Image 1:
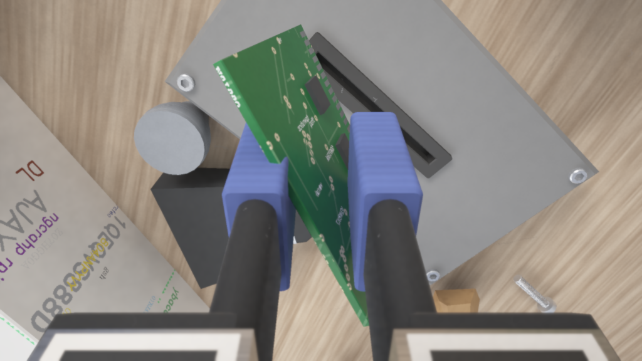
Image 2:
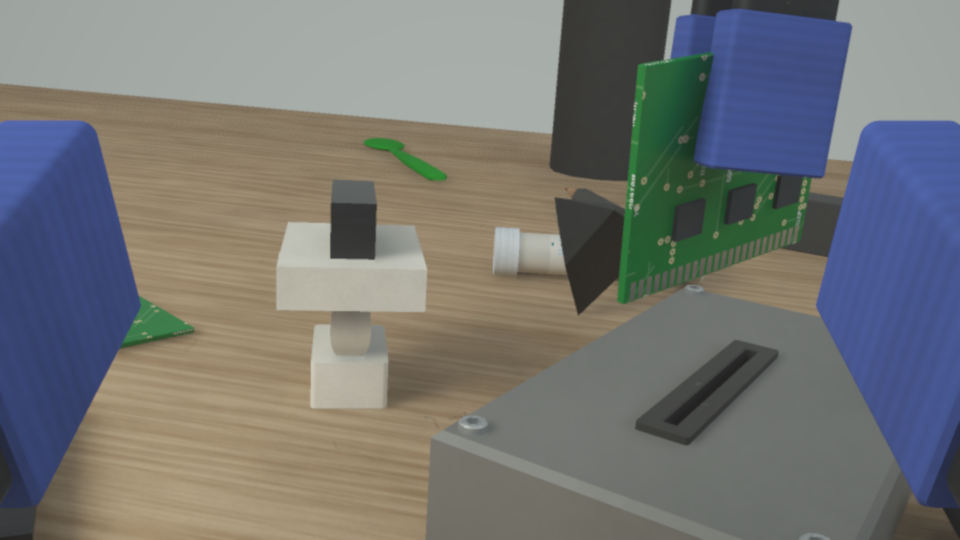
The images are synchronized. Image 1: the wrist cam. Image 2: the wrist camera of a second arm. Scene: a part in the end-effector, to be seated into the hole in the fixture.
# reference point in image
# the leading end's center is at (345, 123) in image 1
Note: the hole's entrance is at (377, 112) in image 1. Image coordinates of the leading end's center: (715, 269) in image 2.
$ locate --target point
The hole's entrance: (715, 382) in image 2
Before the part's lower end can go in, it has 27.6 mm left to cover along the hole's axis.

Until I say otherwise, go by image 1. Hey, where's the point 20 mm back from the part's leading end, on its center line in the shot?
(329, 154)
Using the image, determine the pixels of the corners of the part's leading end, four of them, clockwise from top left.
(296, 29), (302, 26), (388, 204), (383, 205)
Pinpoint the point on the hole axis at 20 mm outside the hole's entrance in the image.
(381, 139)
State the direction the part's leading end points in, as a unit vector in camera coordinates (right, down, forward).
[0.22, -0.44, 0.87]
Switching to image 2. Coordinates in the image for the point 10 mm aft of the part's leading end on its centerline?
(721, 221)
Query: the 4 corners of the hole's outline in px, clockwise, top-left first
(662, 420), (746, 347), (757, 350), (676, 424)
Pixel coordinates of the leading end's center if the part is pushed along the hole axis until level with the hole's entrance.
(696, 401)
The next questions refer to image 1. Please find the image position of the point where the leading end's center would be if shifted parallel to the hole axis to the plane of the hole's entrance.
(346, 86)
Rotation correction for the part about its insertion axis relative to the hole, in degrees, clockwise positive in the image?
-21
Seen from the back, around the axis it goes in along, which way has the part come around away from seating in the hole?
Clockwise
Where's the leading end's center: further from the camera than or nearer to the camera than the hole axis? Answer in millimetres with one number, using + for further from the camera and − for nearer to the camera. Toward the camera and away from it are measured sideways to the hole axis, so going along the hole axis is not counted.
-8.9
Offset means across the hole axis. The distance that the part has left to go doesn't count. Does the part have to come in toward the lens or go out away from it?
out
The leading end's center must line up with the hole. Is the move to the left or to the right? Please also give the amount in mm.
Right, 8.7 mm
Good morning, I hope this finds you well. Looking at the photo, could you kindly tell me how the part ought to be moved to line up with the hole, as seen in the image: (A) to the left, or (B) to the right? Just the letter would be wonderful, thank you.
B
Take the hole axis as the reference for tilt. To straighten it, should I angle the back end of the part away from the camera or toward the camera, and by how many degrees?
Away from the camera, 5 degrees
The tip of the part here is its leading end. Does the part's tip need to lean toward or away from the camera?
It needs to lean toward the camera.
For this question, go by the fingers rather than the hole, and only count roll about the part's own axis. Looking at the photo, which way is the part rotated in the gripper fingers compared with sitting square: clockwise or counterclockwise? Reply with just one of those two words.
counterclockwise
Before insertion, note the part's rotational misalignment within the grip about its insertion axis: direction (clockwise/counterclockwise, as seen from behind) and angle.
Counterclockwise, 27°
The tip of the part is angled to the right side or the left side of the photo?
It is angled to the right side.
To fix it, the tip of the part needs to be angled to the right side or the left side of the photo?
It needs to be angled to the left side.
